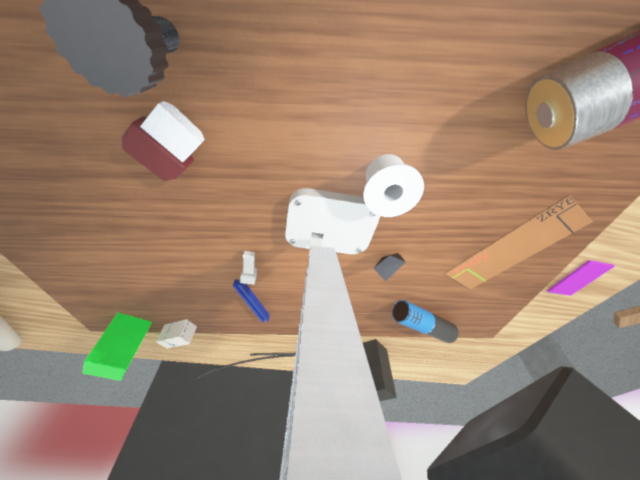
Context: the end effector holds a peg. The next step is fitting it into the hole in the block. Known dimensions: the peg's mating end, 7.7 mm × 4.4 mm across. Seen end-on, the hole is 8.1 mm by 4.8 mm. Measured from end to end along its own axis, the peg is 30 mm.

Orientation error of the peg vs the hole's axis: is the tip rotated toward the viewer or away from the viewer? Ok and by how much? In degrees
Unclear from this view: probably between 13° toward and 19° away. A closer look or another angle would help.

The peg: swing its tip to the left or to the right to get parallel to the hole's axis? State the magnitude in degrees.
Can't tell exactly from this view: somewhere between 20° left and 12° right. I'd look again from closer, or from another side.

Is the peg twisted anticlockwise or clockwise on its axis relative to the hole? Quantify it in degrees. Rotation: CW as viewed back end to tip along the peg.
Can't tell exactly from this view: probably between 6° clockwise and 22° anticlockwise. I'd look again from closer, or from another side.

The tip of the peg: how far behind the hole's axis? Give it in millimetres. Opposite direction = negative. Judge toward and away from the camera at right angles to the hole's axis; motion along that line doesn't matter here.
-0.5

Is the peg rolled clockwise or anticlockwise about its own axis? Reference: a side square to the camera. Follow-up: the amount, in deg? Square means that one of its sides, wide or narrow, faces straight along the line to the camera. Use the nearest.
Can't tell exactly from this view: probably between 29° clockwise and 1° clockwise. I'd look again from closer, or from another side.

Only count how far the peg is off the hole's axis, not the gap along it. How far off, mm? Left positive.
1.1 mm

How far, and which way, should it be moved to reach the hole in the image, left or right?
1.1 mm right

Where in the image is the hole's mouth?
(316, 236)

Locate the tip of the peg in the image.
(315, 240)

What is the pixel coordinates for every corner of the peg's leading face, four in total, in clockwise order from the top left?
(309, 237), (321, 238), (320, 243), (309, 242)

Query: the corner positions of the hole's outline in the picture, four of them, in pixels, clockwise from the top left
(311, 232), (323, 234), (322, 239), (310, 237)

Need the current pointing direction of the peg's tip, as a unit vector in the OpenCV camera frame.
[-0.06, -0.69, 0.72]

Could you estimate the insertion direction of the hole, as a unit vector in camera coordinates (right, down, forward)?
[0.00, -0.67, 0.75]

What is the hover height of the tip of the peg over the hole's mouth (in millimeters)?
5.2

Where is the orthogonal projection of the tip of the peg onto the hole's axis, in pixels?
(316, 241)

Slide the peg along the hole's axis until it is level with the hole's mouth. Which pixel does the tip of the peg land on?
(315, 235)
